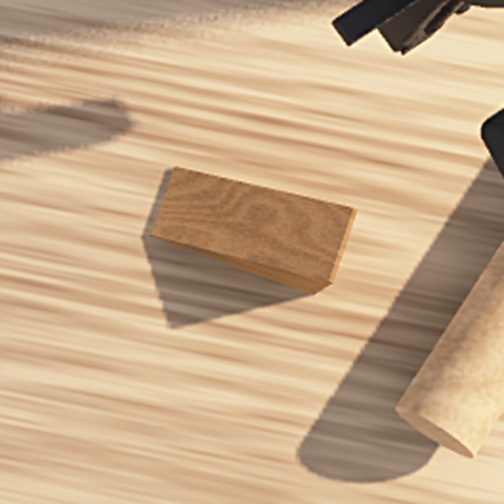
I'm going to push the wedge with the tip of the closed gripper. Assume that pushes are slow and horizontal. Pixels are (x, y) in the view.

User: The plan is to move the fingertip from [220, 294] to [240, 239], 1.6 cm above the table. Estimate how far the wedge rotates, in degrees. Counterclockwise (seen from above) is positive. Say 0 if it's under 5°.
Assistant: -28
